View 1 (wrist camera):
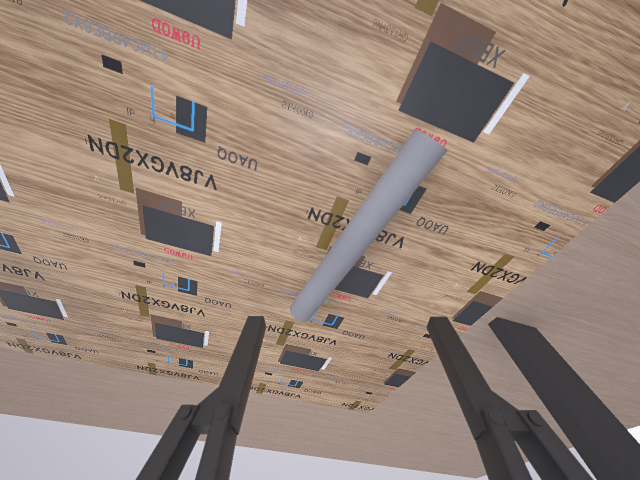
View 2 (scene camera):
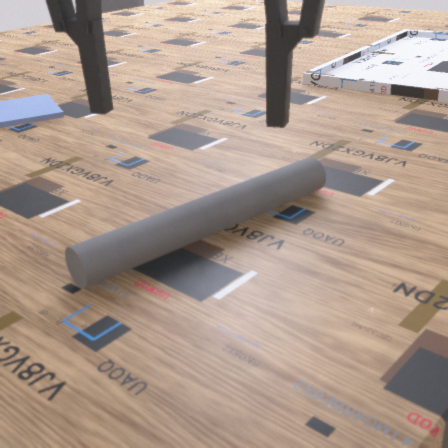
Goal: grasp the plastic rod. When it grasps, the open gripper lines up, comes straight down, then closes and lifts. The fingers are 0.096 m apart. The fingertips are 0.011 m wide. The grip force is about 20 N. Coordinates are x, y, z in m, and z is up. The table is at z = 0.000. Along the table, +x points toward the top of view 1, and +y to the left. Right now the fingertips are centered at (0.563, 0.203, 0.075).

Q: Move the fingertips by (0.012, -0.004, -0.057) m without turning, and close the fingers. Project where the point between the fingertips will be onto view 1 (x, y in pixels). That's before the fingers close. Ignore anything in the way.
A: (346, 249)

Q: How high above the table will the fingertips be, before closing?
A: 0.018 m

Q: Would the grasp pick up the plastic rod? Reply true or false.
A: false

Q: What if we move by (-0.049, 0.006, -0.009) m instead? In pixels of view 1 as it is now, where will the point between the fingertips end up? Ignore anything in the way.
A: (332, 353)

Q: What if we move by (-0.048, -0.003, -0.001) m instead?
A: (345, 363)
